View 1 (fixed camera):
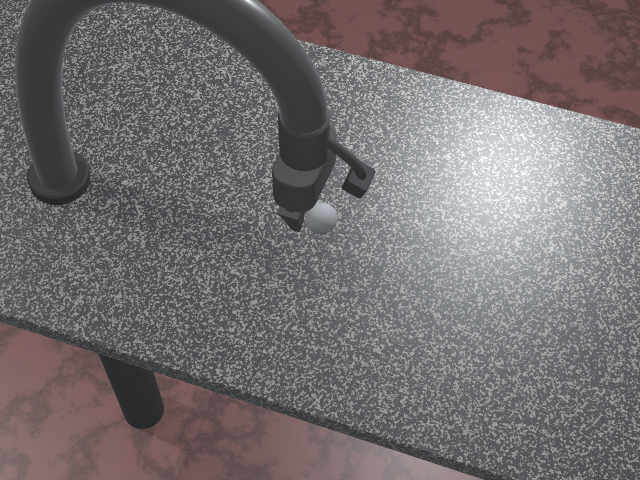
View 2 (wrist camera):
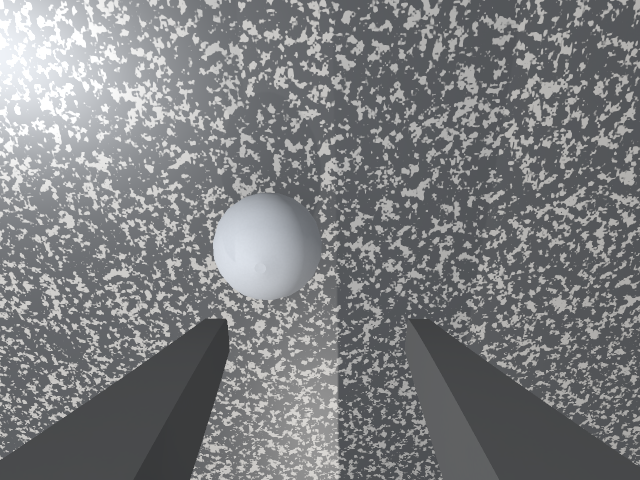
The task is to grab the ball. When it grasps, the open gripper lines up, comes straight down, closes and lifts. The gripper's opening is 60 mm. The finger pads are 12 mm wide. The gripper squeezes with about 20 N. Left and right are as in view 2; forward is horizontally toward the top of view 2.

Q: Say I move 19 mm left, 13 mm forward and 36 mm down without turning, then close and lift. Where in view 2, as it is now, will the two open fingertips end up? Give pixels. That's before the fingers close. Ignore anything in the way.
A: [202, 256] and [344, 256]

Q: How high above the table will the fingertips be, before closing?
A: 27 mm

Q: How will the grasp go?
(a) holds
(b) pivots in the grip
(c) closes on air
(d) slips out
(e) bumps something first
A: a
